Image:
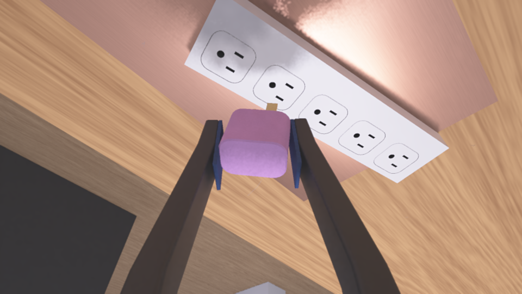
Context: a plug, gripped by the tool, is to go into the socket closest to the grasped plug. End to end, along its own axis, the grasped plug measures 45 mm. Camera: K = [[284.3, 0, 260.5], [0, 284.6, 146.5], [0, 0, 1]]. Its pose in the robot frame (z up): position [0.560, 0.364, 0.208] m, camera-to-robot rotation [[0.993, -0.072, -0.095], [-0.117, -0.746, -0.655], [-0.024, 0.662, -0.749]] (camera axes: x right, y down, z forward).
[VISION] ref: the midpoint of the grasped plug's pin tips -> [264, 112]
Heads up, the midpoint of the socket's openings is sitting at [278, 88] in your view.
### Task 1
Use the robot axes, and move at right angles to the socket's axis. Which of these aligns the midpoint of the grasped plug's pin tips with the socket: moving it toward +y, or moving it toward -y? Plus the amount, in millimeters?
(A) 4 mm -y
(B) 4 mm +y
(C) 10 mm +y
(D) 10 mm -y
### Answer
D

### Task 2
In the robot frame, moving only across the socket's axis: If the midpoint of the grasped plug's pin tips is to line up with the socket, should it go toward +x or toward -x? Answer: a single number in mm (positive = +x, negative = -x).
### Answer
+9

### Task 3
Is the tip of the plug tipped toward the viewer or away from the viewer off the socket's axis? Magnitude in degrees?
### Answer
4 degrees away

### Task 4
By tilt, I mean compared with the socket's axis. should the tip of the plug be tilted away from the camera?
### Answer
no

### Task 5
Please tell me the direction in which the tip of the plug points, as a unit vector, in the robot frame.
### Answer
[0.10, -0.07, -0.99]

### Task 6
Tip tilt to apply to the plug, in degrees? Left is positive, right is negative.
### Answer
+6°

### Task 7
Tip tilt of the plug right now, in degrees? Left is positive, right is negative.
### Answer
-6°

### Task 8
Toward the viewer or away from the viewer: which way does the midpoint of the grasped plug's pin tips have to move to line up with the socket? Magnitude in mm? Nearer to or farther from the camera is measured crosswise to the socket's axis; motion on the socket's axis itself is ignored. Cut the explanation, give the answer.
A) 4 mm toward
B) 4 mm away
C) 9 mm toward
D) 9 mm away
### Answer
D

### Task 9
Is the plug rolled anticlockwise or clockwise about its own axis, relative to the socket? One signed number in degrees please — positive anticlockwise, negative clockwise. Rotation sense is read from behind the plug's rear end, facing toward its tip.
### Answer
+33

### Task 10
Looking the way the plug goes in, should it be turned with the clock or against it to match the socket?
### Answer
With it

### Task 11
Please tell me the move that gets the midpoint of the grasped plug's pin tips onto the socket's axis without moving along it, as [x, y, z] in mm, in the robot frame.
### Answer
[9.4, -9.5, 0.0]

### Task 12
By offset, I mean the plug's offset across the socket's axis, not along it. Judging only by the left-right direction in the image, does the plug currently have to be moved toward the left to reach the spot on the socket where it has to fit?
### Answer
No
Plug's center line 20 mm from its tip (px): [259, 130]
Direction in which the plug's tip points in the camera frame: [0.13, -0.61, 0.78]
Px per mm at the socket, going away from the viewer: 1.2
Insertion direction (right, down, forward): [0.02, -0.66, 0.75]
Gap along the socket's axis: 43 mm
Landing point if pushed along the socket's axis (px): [265, 78]
